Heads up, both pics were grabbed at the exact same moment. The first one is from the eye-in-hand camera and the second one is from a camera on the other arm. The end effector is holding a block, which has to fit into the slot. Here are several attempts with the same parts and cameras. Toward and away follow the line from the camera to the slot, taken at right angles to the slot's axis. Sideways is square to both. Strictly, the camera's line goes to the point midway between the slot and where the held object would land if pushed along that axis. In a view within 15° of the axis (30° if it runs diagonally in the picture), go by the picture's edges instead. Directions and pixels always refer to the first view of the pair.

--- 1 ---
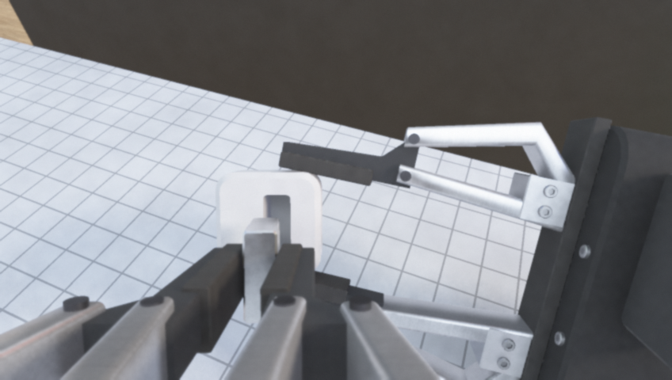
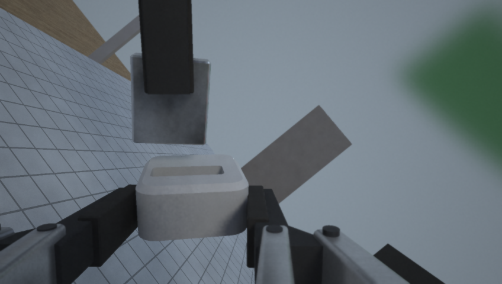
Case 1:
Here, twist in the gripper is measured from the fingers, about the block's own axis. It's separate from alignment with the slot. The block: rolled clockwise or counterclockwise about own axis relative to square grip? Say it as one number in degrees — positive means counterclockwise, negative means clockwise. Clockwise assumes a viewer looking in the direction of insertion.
0

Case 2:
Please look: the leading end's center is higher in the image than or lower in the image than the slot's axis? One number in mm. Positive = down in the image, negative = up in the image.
6.7

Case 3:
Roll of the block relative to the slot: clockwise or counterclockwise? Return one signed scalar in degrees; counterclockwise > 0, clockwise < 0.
0

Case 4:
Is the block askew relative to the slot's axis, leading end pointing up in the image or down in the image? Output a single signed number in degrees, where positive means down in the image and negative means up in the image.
3

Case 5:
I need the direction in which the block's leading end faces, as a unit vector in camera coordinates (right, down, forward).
[-0.12, -0.05, 0.99]

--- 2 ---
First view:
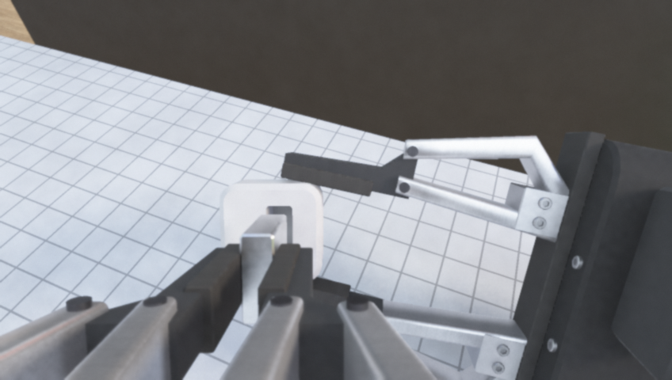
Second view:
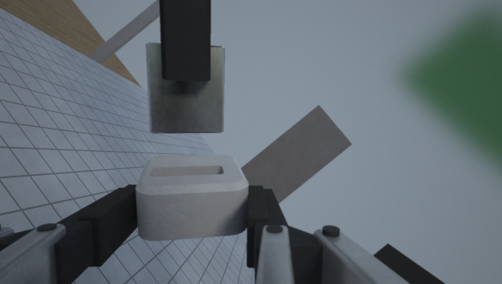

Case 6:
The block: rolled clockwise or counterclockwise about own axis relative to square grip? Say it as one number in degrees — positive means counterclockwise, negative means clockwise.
0

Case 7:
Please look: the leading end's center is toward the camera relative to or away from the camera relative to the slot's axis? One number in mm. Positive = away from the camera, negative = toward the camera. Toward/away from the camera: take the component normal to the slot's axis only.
0.0

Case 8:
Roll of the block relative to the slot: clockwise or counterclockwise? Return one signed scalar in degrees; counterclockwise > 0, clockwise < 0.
0

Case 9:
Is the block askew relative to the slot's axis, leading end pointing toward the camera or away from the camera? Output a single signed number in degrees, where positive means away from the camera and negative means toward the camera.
0

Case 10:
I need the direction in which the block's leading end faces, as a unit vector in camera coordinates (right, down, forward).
[0.00, -0.13, 0.99]

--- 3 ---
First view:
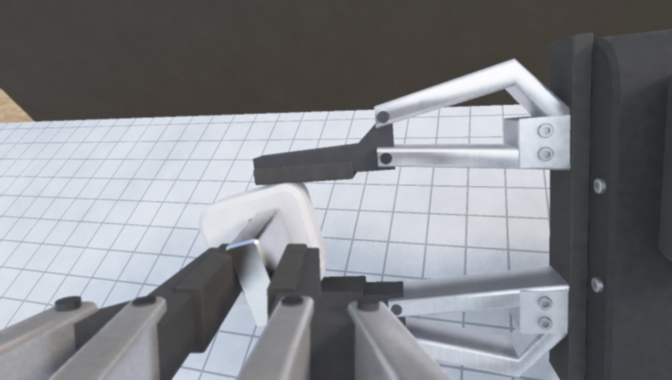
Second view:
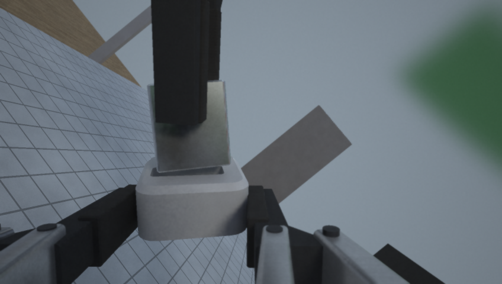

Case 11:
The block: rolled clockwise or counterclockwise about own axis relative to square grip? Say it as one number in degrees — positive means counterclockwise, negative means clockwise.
17

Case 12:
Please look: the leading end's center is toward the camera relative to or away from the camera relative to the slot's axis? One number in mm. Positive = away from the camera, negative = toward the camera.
-5.3

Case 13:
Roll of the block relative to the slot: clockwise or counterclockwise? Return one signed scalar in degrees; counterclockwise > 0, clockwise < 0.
0

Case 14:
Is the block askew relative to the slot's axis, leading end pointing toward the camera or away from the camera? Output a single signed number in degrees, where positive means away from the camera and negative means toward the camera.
-7

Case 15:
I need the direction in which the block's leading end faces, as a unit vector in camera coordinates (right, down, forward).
[0.09, -0.26, 0.96]

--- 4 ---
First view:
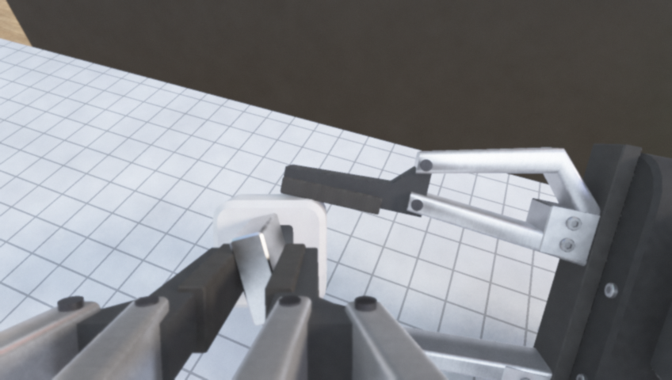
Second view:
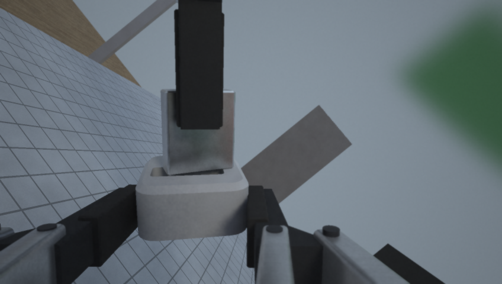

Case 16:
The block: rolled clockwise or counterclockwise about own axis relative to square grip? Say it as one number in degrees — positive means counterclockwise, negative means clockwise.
14

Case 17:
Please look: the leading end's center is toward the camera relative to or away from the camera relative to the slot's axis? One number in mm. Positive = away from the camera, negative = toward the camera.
-3.2

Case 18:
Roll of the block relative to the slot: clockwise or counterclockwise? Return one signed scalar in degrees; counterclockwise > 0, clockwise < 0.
14

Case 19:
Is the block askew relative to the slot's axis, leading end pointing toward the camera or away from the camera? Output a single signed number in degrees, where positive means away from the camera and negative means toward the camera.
0

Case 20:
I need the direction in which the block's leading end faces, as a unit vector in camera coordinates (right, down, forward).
[0.00, -0.13, 0.99]
